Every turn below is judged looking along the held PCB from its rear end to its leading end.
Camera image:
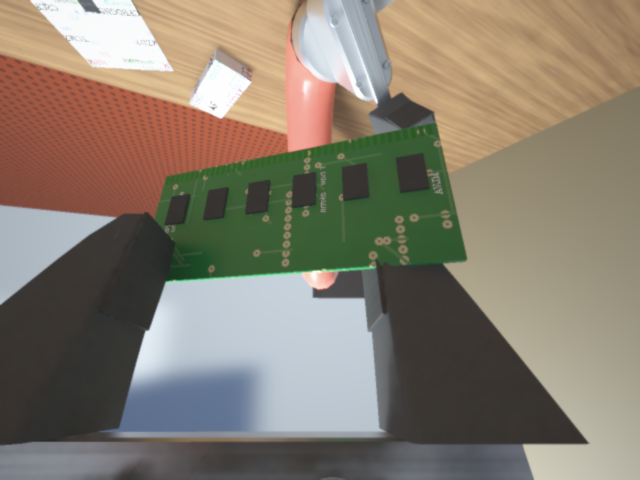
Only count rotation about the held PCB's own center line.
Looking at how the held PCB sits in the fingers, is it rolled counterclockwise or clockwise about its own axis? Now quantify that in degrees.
17° counterclockwise
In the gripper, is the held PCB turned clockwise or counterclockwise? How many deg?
17° counterclockwise
